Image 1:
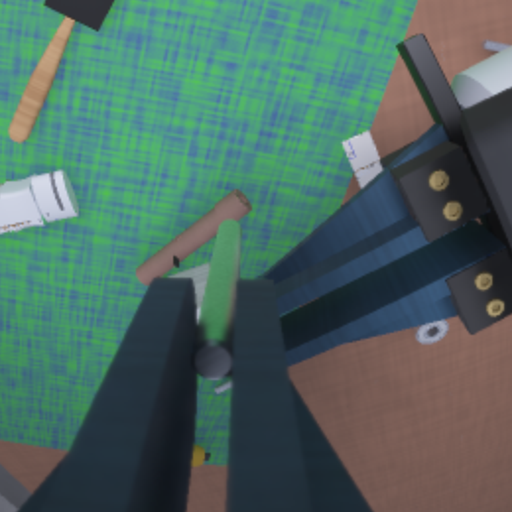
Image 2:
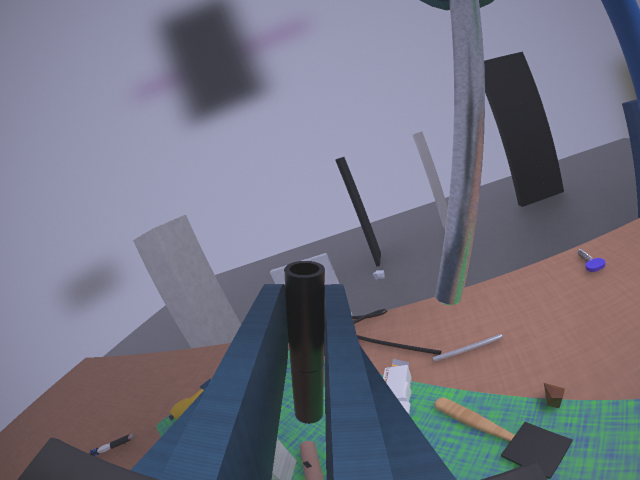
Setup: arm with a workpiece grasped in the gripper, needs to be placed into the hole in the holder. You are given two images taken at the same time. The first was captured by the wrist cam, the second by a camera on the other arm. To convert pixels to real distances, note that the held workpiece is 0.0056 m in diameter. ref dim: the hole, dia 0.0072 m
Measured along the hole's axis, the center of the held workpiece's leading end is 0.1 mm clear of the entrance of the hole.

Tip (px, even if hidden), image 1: (230, 230)
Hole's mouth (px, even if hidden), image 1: (231, 360)
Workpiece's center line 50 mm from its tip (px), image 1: (220, 304)
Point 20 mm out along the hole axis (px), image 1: (229, 399)
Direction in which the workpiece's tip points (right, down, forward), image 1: [-0.01, -0.17, 0.99]
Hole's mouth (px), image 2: (304, 268)
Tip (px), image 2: (447, 299)
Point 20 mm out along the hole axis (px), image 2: (303, 185)
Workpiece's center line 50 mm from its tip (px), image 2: (467, 38)
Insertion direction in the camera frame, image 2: [0.00, 0.95, 0.33]
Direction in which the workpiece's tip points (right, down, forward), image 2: [0.00, 0.95, 0.33]
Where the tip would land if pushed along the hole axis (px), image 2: (447, 300)
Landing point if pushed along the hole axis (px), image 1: (230, 230)
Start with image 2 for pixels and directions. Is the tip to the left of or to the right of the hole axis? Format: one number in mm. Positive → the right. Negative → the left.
+32.0
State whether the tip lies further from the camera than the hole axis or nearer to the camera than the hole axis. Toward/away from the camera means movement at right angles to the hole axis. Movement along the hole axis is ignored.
Nearer
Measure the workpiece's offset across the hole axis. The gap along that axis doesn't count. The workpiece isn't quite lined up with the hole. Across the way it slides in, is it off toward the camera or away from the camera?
toward
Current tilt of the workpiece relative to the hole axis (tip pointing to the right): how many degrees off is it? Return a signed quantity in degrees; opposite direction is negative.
0
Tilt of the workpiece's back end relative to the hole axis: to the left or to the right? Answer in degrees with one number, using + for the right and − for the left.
0
